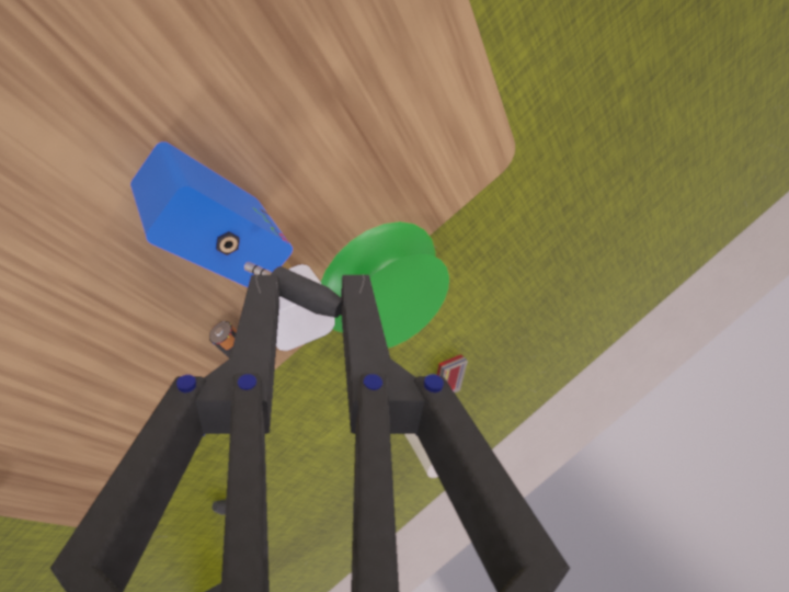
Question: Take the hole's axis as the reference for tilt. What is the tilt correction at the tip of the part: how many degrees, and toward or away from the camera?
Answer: 11° away from the camera
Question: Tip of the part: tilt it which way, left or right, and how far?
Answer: 29° to the right
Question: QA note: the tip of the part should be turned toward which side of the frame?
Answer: Right
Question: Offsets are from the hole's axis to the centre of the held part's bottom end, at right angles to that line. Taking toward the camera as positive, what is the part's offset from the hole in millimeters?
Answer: -4.1 mm
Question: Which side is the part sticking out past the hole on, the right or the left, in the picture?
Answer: right
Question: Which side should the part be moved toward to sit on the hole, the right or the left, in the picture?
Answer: left
